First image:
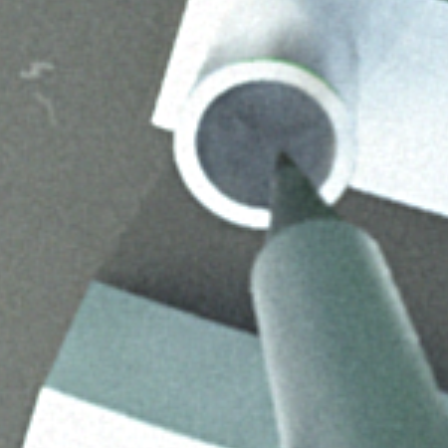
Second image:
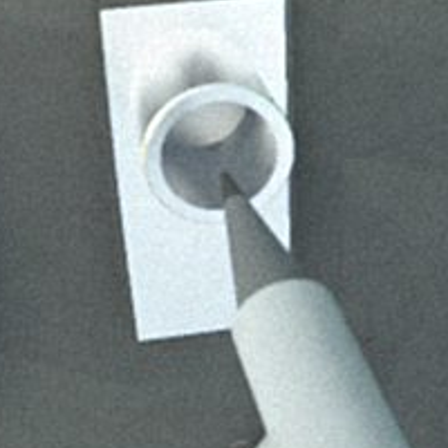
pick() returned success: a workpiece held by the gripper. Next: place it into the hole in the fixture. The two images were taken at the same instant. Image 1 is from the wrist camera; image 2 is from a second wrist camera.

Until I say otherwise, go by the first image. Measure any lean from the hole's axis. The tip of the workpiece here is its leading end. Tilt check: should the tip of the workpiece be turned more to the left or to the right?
right
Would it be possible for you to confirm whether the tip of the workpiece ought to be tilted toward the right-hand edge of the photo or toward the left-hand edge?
It ought to be tilted toward the right-hand edge.
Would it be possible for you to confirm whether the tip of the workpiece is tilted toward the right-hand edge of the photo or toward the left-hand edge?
It is tilted toward the left-hand edge.
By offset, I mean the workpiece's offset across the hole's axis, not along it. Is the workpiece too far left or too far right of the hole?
right
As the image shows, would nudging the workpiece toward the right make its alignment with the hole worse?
Yes
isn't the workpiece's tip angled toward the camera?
no
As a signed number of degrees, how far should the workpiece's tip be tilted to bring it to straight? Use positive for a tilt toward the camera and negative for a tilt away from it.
+2°
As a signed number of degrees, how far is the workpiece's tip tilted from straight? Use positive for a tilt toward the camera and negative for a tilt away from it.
-2°
